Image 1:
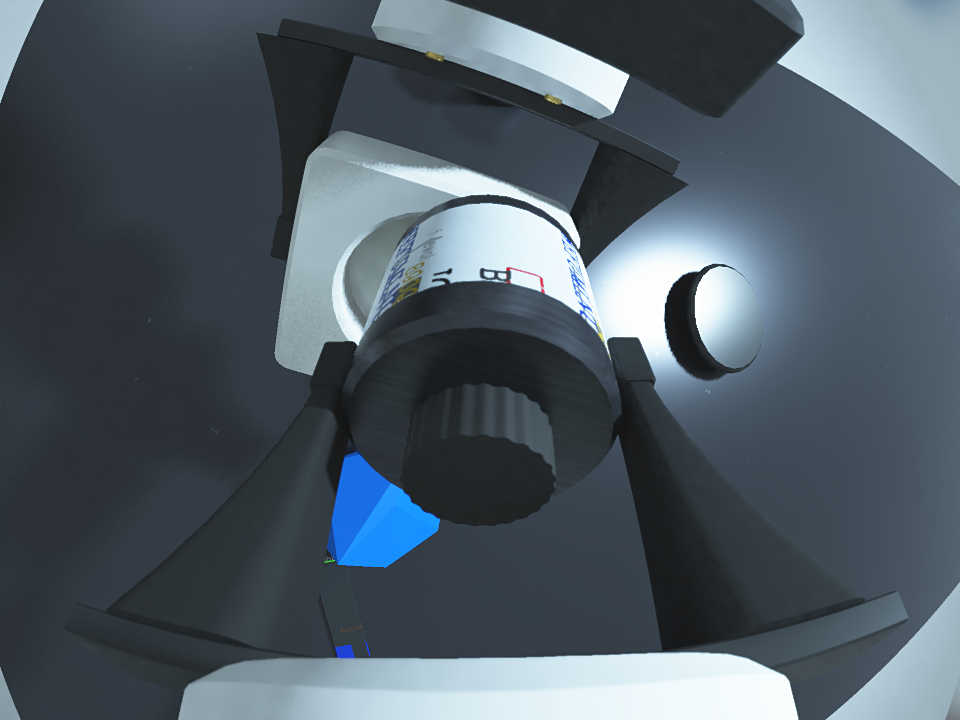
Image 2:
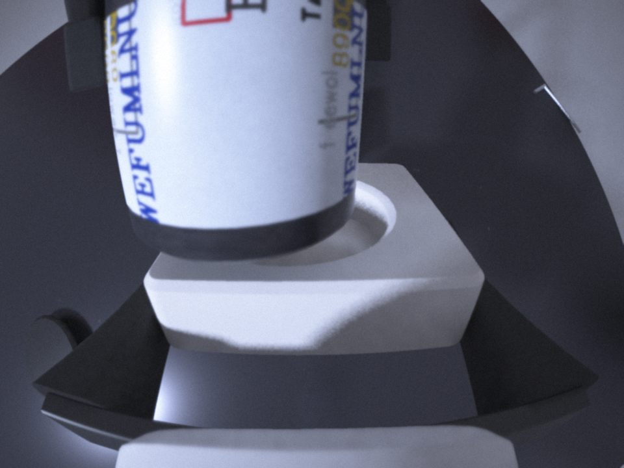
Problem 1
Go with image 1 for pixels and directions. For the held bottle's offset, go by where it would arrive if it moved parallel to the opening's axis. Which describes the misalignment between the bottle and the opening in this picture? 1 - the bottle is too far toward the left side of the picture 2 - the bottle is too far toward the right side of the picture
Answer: 2
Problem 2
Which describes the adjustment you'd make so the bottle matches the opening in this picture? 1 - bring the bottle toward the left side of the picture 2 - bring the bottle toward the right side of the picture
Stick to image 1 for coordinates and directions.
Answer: 1
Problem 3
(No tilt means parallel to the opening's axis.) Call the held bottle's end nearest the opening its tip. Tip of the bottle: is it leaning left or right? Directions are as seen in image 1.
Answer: Right.
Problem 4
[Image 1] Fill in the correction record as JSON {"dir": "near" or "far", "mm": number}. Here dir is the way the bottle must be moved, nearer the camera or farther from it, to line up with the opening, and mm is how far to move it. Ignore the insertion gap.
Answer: {"dir": "far", "mm": 14.9}
